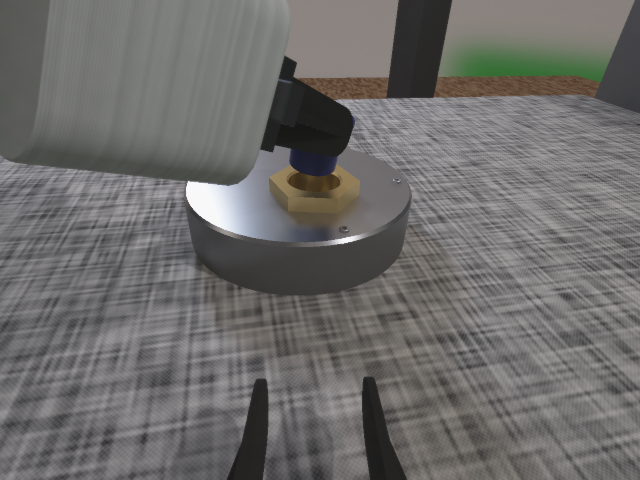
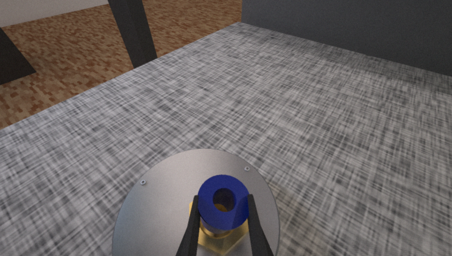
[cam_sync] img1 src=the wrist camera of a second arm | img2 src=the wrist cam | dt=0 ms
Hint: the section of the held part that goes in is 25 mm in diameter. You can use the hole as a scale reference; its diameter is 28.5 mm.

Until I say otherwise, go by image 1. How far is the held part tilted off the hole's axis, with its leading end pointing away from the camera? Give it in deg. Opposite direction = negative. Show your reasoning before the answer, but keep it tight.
If it were straight, the held part would be seen about 67° from end-on
It's seen about 60° from end-on
Its tail end leans 67 - 60 = 7° closer to the camera, so its leading end points farther from the camera
So: 7
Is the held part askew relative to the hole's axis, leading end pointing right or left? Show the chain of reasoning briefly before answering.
Leading end at (312, 163)
10 mm back along its center line: (315, 146)
If it were straight, that would be at (312, 145)
The difference has a component of 2.7 px right
At about 1.94 px/mm, that's 2.7 / 1.94 = 1.4 mm
Its tail end leans asin(1.4 / 10) = 8° that way, so its leading end points left
So: Left
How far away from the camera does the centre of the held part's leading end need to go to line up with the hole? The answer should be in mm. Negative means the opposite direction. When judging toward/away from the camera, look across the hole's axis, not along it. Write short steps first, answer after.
Image 1: leading end at (312, 163), hole at (314, 179)
Image 2: leading end at (217, 214), hole at (218, 215)
Let g be the gap along the axis, d the offset away from image 1's camera, and s the offset to the right in image 1
s ≈ -1.3 mm
In image 1 it looks 8.3 mm out along the axis: 0.91 g + 0.42 d = 8.3
In image 2 it looks 1.1 mm out along the axis: 0.31 g + 0.79 d + 0.53 s = 1.1
Solving: g = 9.9 mm, d = -1.6 mm
So: 1.6
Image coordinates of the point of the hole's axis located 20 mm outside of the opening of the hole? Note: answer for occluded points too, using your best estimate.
(315, 143)
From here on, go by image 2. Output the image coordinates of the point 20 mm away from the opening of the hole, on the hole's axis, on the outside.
(217, 205)
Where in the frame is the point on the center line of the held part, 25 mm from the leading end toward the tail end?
(224, 200)
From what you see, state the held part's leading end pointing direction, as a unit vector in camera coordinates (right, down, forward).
[-0.19, 0.67, 0.72]
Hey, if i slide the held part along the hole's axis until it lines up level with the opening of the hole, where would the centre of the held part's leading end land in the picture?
(218, 218)
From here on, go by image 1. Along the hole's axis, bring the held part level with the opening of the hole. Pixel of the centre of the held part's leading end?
(312, 180)
